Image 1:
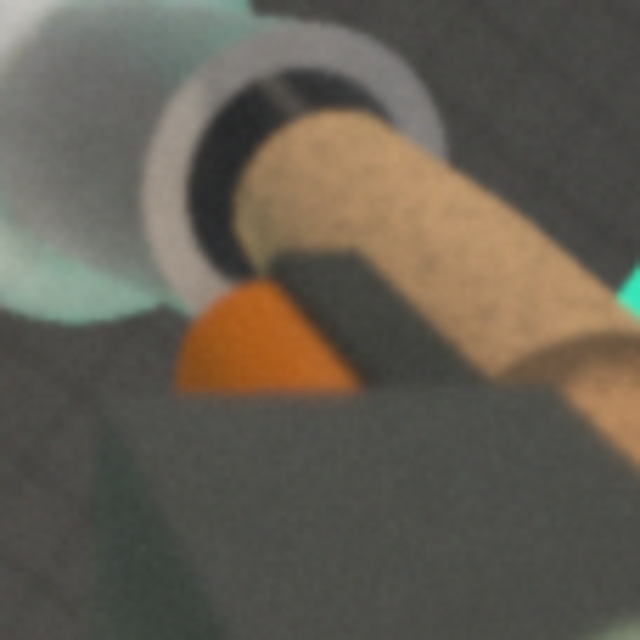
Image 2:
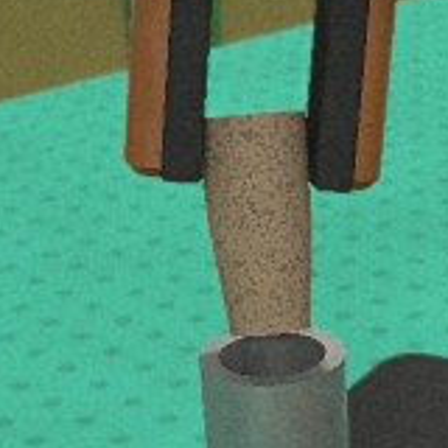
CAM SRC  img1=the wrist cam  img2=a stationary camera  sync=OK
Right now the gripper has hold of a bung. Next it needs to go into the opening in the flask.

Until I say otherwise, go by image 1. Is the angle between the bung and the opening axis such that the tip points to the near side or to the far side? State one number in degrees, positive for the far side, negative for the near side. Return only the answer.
-7
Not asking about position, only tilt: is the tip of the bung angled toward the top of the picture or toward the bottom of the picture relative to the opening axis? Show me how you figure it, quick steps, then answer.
Tip at [321, 193]
20 mm back along its center line: [459, 343]
If it were straight, that would be at [471, 238]
The difference has a component of 104.9 px toward the bottom of the picture
At about 16.88 px/mm, that's 104.9 / 16.88 = 6.2 mm
Its tail end leans asin(6.2 / 20) = 18° that way, so its tip points toward the top of the picture
So: up
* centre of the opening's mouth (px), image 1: [297, 186]
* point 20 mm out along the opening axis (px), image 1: [439, 228]
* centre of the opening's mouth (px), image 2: [272, 353]
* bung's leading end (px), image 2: [271, 331]
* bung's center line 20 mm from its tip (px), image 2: [258, 200]
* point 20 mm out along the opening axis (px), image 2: [264, 232]
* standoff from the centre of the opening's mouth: 3.8 mm
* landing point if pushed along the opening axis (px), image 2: [272, 353]
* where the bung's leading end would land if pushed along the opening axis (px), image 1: [297, 186]
